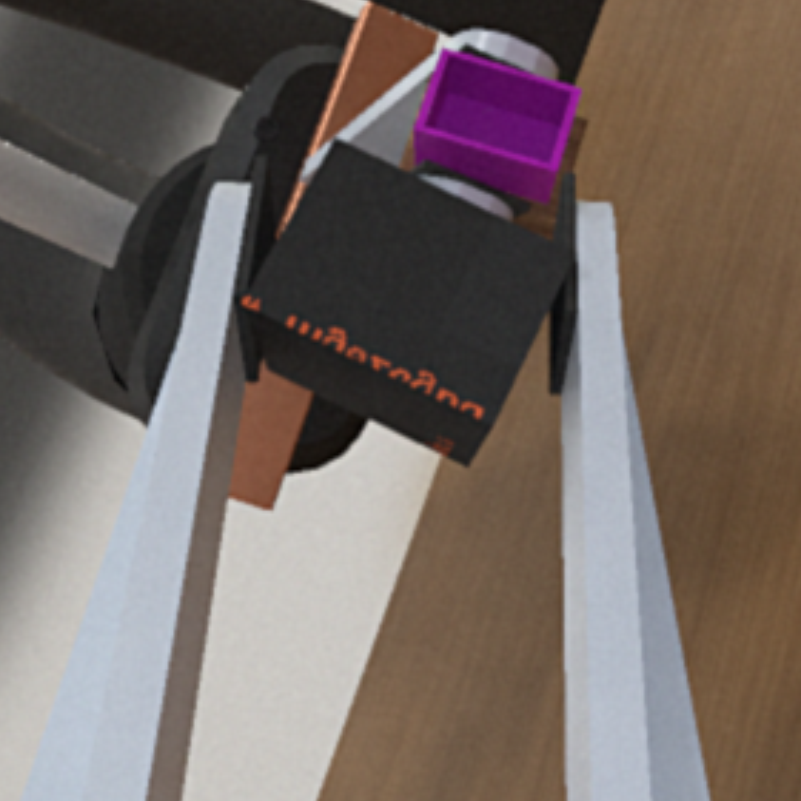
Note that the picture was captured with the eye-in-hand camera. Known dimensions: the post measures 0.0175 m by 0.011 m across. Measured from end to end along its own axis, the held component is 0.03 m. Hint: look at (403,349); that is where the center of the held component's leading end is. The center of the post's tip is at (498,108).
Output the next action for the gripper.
Tilt the held component's rear end 2 deg left, pivoting on its leading end. Turn it 9 deg counterclockwise, as seen from its rear end. Shift the held component 0.0086 m right and 0.0316 m to the far side. Then guide it straight on.

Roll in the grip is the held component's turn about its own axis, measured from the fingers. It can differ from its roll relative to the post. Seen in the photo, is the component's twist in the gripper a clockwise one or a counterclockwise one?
It's a clockwise twist.

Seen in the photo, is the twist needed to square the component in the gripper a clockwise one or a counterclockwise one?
It's a counterclockwise twist.

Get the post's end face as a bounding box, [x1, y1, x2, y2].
[413, 46, 582, 171]

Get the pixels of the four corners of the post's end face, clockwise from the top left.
(442,46), (582,89), (556,171), (413,128)

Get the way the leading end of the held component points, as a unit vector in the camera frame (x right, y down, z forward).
[-0.13, 0.32, 0.94]

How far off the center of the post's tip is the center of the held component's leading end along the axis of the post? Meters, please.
0.0111 m

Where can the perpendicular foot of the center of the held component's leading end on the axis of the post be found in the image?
(503,71)

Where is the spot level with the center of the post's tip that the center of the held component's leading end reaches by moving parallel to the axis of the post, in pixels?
(404,369)

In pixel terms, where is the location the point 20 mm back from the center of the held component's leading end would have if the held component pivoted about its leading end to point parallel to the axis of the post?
(399,303)
